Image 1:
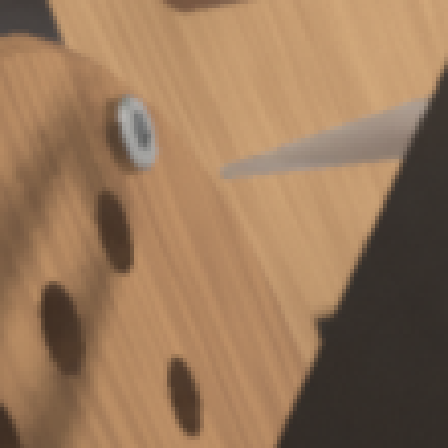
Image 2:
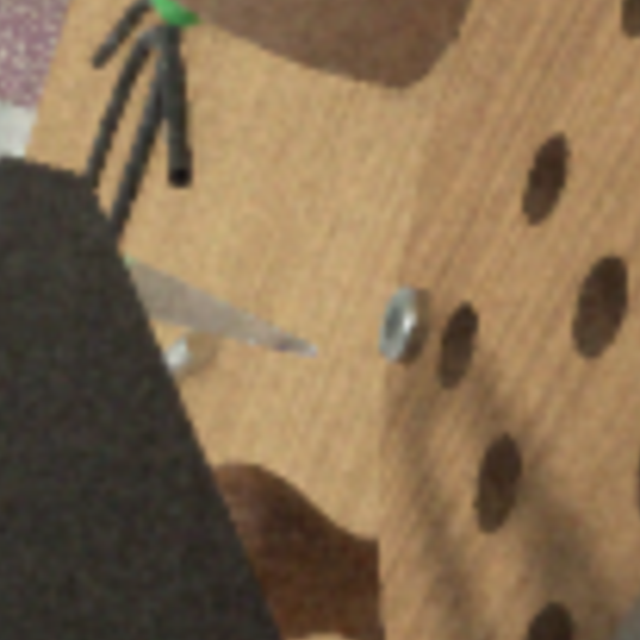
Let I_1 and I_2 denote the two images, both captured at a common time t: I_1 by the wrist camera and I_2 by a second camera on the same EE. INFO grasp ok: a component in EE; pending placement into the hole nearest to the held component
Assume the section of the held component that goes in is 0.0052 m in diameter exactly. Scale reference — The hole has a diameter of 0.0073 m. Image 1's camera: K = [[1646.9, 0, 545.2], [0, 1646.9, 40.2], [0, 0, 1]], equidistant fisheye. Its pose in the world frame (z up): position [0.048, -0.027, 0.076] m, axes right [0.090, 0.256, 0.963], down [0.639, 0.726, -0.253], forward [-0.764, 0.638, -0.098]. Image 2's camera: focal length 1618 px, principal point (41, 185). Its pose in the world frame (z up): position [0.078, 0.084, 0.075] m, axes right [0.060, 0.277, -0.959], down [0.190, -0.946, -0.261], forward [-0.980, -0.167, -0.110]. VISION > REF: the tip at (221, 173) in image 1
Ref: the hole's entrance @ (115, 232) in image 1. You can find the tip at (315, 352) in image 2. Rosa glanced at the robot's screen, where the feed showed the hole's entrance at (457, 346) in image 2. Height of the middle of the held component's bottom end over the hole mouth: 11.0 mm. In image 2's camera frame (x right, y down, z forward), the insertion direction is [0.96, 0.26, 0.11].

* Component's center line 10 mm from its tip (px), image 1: (342, 145)
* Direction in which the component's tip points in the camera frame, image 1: [-0.97, 0.22, 0.02]
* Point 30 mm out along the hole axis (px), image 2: (101, 249)
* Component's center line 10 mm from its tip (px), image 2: (199, 310)
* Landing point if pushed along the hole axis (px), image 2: (443, 386)
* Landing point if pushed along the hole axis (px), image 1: (97, 204)
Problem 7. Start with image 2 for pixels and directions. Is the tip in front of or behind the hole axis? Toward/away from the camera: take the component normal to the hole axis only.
Behind
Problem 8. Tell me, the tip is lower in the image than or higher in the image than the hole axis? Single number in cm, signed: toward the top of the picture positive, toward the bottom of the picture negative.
-0.34
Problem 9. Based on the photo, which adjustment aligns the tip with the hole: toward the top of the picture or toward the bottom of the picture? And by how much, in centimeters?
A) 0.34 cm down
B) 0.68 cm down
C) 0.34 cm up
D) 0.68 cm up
C
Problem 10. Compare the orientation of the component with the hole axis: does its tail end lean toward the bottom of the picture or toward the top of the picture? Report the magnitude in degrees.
5 degrees up
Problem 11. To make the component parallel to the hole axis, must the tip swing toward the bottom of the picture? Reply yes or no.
No
